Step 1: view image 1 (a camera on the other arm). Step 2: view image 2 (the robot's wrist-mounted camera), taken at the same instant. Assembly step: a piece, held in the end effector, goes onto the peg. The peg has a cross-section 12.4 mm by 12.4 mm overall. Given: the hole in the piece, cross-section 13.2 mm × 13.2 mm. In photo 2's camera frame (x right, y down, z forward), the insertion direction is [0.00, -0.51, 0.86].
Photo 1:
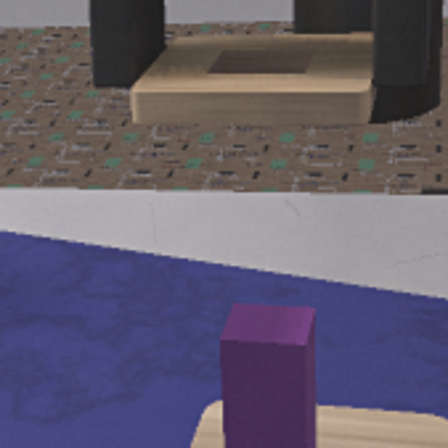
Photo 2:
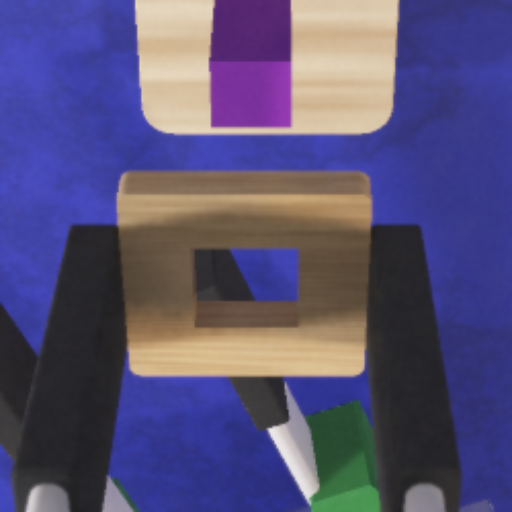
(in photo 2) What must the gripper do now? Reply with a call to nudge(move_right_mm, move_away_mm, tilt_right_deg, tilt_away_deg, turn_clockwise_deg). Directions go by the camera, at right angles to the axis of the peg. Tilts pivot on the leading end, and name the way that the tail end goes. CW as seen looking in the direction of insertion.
nudge(0.0, -0.4, 0, 0, 0)

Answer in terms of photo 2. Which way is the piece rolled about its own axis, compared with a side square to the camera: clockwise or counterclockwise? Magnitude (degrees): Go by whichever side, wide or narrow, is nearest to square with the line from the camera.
counterclockwise, 2°
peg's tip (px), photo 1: [268, 323]
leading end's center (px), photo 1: [262, 93]
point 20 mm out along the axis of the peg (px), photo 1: [265, 199]
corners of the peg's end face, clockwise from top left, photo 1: [233, 303], [315, 307], [305, 345], [219, 339]
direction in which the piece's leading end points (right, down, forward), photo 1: [0.10, 0.93, 0.36]
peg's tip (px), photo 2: [251, 95]
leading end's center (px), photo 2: [246, 263]
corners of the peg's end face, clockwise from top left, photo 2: [209, 61], [292, 61], [291, 128], [211, 128]
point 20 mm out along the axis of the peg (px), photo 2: [248, 180]
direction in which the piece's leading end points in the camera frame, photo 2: [0.00, -0.51, 0.86]
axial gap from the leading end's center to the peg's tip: 36.1 mm
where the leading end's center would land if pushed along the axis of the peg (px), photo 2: [251, 97]
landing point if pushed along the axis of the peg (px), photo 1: [268, 324]

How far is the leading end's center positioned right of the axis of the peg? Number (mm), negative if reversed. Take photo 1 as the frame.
0.0
